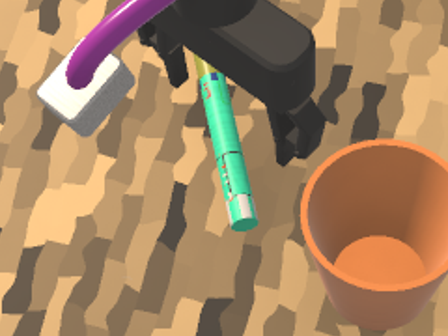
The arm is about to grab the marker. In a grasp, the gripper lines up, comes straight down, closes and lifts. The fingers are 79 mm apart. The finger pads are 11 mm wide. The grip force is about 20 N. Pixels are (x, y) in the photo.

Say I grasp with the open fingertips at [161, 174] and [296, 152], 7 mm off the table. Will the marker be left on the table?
No
